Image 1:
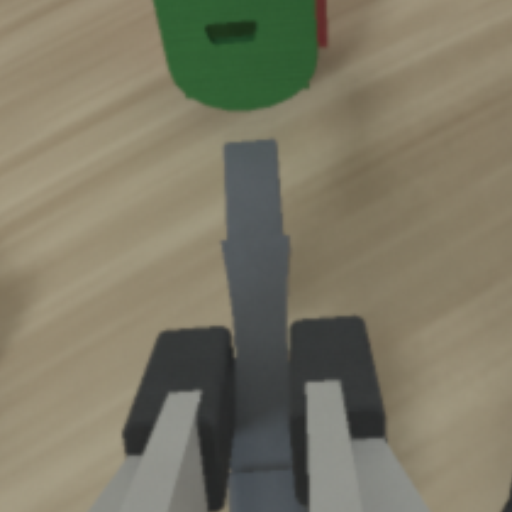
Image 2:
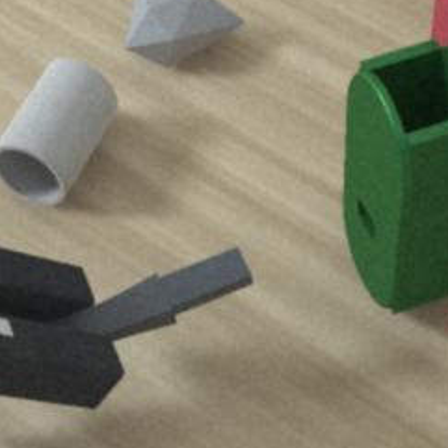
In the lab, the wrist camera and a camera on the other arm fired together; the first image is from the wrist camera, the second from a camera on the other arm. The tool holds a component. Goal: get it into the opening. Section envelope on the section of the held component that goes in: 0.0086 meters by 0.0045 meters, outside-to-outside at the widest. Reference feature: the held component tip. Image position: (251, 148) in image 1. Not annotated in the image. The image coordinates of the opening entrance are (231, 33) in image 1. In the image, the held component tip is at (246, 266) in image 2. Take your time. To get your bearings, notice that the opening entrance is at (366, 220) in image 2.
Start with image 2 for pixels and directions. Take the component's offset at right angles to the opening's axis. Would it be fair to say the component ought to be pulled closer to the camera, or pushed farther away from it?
pushed
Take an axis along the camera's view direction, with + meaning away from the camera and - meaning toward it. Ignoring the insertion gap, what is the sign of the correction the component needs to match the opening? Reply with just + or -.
+
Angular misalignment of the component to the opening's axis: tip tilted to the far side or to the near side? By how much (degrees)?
near side, 5°
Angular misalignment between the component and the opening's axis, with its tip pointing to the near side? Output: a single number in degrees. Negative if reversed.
5
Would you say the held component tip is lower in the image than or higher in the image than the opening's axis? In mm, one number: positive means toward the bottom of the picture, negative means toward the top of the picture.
1
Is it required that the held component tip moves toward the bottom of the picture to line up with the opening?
no
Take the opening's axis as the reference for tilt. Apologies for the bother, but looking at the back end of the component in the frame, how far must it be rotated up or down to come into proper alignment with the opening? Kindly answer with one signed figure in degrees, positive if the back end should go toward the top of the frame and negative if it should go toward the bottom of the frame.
+4°
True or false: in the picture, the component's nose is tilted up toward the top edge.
True
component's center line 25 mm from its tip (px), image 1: (258, 287)
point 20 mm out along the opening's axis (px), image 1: (234, 114)
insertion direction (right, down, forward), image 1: [-0.04, -0.91, 0.42]
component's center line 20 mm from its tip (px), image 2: (157, 302)
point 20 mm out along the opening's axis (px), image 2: (279, 248)
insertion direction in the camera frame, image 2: [0.93, -0.33, 0.15]
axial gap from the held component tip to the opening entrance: 28 mm
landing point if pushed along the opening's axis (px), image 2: (371, 225)
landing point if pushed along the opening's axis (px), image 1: (245, 27)
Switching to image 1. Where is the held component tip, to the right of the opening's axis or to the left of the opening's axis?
right
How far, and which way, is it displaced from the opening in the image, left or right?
2 mm right
